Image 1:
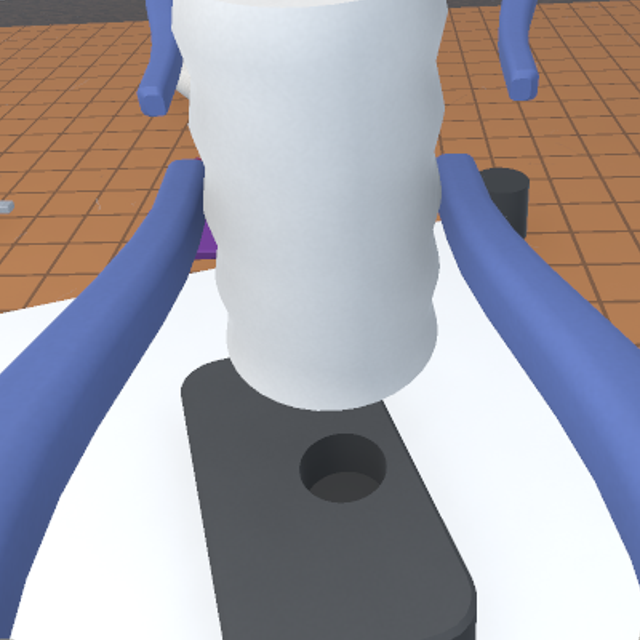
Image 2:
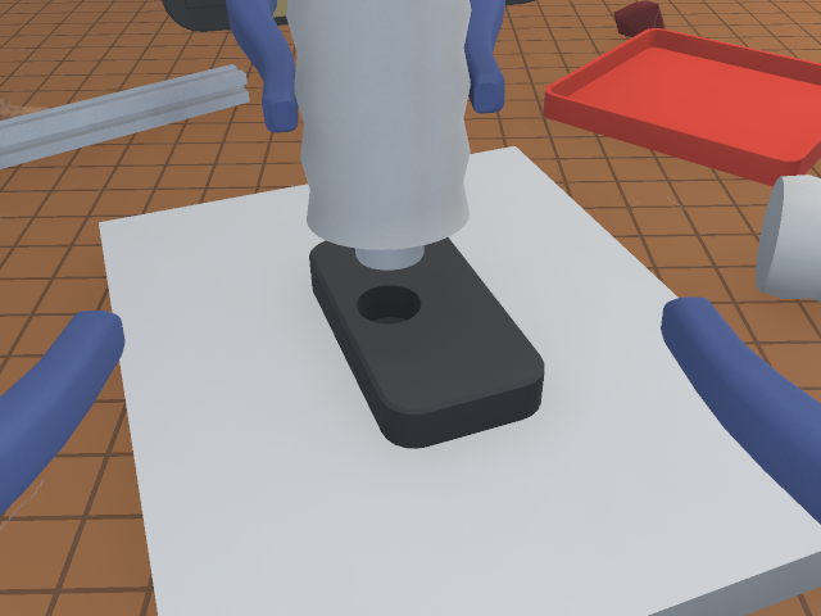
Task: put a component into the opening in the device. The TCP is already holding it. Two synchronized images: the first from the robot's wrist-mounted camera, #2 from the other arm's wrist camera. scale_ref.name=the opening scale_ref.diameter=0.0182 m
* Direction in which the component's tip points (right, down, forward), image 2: [0.03, 0.86, 0.50]
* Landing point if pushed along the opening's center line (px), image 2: (391, 318)
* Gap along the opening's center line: 20.8 mm
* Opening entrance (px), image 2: (388, 304)
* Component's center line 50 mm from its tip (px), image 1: (320, 161)
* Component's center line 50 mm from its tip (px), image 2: (381, 60)

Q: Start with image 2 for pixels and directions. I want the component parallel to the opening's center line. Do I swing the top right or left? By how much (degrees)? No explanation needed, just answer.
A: Right, 0.8°
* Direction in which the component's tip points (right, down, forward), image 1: [0.05, 0.84, 0.54]

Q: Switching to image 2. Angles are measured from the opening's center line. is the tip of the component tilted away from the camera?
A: no

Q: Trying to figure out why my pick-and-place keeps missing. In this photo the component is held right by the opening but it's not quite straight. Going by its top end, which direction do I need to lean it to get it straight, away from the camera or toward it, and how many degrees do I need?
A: Toward the camera, 6.8°

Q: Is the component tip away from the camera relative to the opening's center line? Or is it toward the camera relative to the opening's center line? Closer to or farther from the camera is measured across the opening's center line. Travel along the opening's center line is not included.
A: Toward
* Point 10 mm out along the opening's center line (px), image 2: (387, 274)
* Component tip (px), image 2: (390, 255)

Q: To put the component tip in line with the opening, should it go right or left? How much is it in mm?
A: Left, 0.7 mm

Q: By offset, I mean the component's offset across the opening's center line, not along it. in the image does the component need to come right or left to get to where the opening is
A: left
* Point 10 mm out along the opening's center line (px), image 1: (340, 430)
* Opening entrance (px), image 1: (343, 466)
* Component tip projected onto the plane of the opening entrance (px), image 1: (340, 441)
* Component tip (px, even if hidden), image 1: (334, 366)

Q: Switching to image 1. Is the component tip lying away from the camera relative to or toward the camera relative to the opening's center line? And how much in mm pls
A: Away, 6.7 mm

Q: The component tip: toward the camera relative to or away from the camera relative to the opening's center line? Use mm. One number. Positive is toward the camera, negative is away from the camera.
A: -6.7
